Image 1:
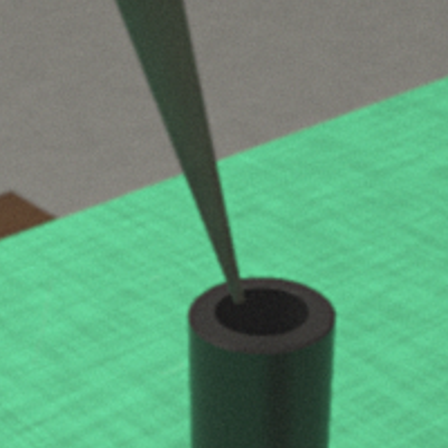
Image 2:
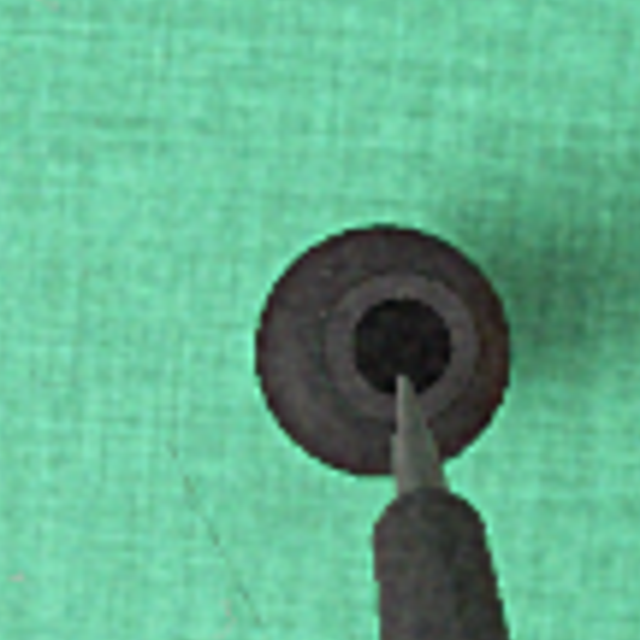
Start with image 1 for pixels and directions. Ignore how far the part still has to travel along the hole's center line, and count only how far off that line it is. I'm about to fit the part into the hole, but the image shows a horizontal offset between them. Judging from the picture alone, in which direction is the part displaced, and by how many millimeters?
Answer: Left, 2.7 mm.
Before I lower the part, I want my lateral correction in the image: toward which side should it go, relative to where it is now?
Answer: The right.
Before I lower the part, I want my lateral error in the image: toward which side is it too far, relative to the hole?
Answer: The left.
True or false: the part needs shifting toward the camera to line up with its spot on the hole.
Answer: False
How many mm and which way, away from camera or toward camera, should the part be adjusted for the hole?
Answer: 2.9 mm away from the camera.
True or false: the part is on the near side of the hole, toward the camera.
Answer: True
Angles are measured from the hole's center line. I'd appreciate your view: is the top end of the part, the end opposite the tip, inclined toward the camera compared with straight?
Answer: Yes
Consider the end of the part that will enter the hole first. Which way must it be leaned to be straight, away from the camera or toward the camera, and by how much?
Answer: Toward the camera, 13.4°
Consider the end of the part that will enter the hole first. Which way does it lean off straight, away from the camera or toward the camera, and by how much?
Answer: Away from the camera, 13.4°
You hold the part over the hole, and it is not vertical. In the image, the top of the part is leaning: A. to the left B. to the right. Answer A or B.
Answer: A
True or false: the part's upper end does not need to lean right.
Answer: false
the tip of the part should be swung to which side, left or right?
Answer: left
